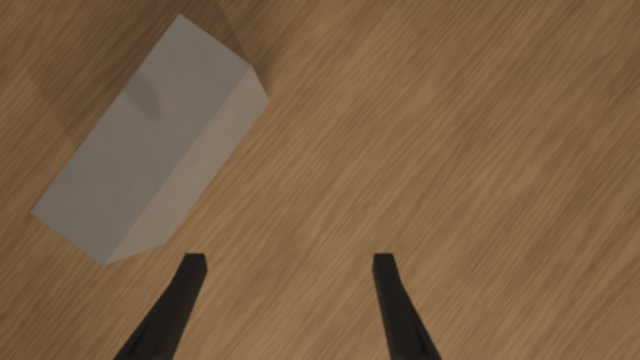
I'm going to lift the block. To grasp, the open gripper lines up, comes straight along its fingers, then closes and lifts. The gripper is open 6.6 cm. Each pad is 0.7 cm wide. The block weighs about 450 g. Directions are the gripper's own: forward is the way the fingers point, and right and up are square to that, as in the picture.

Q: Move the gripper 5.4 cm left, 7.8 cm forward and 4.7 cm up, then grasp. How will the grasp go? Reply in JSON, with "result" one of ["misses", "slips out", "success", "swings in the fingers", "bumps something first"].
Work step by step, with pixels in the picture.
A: Open fingertips: (133, 94) and (257, 95)
Their height above the table: 8.1 cm
Way in: clear.
Between the pads: nothing. They close 0.6 cm short of it.
Answer: {"result": "misses"}

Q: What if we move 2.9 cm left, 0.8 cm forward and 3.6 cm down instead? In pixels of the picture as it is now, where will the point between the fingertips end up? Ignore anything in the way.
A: (232, 308)

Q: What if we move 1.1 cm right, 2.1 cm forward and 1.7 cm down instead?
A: (317, 257)

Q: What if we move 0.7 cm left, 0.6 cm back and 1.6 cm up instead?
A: (268, 240)
